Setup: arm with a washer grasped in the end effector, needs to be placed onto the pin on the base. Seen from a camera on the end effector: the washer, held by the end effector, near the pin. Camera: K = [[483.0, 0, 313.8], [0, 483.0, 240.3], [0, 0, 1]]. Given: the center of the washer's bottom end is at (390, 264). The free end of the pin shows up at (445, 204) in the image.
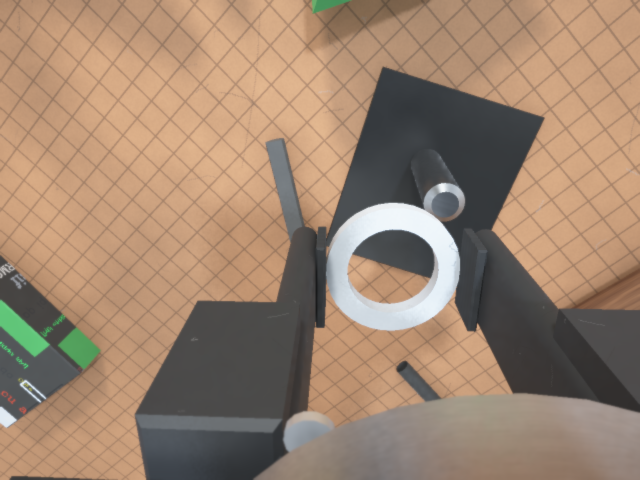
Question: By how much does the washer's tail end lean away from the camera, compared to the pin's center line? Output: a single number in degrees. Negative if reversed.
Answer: 0

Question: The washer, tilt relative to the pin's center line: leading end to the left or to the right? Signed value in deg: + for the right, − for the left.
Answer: -5

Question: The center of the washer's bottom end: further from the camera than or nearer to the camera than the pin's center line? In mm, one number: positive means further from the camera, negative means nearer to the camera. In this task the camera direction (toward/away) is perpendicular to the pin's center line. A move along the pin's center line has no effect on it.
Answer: 5.6
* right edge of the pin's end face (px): (458, 201)
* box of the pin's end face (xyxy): [431, 191, 459, 217]
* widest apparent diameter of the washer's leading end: 130 px
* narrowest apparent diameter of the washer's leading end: 117 px
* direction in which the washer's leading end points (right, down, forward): [0.02, -0.35, 0.94]
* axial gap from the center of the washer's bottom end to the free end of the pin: 20.0 mm
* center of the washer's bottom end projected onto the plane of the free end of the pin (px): (387, 237)
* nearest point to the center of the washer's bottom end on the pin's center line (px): (456, 228)
